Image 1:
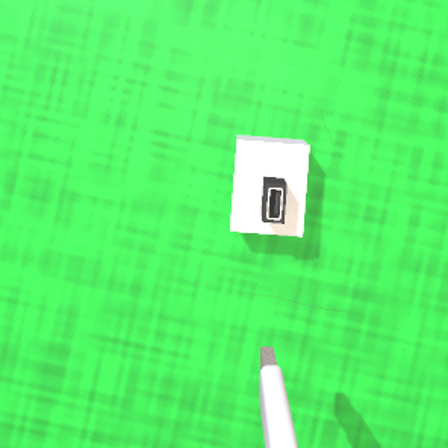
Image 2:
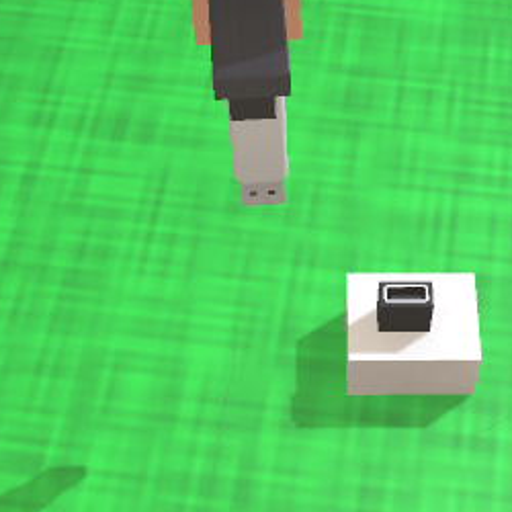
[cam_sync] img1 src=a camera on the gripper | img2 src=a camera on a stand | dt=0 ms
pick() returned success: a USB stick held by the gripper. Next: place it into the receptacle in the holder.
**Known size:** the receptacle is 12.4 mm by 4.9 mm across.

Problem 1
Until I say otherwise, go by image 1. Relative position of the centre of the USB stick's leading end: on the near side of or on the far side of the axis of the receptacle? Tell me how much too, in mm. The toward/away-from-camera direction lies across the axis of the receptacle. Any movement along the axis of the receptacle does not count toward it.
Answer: far side, 41.7 mm
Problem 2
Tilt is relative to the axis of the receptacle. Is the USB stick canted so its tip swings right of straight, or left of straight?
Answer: Left
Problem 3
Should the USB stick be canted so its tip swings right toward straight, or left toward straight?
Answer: Right
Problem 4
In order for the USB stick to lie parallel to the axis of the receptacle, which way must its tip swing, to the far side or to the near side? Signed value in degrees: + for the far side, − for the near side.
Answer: 1
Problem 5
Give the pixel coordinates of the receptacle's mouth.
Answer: [274, 203]
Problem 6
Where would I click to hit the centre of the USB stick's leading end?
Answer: [266, 363]
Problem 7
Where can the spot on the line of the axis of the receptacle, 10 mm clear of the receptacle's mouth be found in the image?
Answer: [276, 210]
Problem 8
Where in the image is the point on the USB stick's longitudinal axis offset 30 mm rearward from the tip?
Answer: [278, 431]
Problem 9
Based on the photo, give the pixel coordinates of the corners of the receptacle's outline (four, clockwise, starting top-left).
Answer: [270, 189], [281, 189], [279, 218], [268, 217]
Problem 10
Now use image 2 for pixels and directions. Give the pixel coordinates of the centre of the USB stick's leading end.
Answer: [263, 199]
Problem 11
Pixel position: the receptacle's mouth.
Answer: [406, 293]
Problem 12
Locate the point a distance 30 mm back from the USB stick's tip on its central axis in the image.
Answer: [257, 128]
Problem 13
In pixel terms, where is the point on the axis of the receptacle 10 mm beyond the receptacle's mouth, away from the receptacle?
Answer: [408, 274]
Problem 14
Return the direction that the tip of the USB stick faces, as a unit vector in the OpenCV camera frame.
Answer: [0.01, 0.42, 0.91]
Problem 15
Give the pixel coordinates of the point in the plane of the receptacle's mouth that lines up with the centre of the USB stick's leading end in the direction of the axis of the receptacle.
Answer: [268, 287]
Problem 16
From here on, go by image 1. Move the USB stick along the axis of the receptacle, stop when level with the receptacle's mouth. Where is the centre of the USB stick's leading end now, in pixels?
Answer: [261, 303]
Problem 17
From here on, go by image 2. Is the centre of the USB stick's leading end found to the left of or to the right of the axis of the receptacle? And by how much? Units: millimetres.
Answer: left, 43.6 mm
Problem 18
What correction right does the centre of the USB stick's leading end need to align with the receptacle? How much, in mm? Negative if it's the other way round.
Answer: 43.6
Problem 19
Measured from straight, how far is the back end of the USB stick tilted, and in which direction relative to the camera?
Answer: 3°, toward the camera
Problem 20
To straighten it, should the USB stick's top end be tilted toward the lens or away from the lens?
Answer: Away from the lens, 3 degrees.
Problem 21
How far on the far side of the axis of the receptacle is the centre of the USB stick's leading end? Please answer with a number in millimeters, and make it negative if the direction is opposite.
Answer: 1.0
